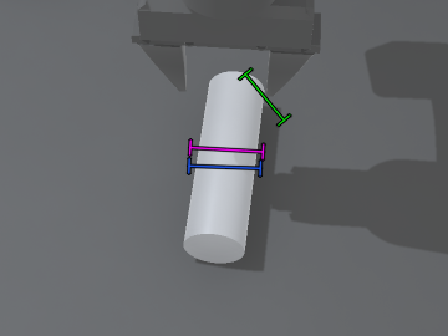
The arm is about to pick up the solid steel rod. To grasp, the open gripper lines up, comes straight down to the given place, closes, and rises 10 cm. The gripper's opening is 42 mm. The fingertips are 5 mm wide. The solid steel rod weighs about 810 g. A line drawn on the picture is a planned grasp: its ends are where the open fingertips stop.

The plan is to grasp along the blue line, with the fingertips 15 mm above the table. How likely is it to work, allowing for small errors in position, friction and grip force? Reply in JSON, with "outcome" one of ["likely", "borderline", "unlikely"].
{"outcome": "likely"}
